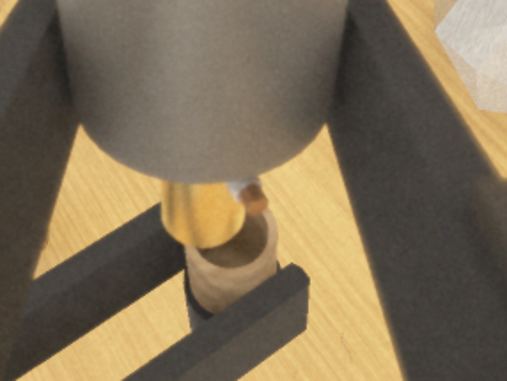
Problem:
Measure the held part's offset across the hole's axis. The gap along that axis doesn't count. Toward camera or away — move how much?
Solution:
7 mm away from the camera.
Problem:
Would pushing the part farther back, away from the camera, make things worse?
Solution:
No
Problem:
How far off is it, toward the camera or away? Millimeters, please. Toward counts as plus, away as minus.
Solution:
+7 mm
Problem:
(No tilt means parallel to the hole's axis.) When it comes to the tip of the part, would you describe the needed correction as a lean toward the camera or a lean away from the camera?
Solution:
Away
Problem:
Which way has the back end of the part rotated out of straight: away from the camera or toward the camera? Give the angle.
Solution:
Away from the camera, 8°
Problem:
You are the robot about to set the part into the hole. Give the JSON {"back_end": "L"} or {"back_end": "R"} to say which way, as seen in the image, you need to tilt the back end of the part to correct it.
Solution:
{"back_end": "L"}
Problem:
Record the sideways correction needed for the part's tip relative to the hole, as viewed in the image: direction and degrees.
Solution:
Right, 3°
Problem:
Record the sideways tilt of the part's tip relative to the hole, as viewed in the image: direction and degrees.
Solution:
Left, 3°
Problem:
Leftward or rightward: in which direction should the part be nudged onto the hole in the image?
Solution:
Rightward
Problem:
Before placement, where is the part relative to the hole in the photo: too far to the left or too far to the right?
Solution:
It's too far to the left.
